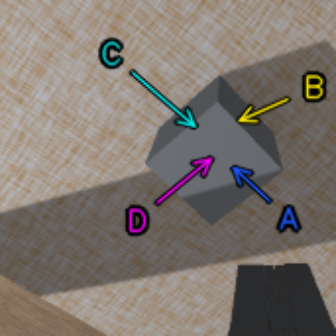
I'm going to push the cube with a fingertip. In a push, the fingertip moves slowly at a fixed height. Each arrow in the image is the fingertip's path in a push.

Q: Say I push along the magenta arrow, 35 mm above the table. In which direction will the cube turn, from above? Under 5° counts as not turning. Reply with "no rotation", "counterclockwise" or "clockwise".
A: no rotation
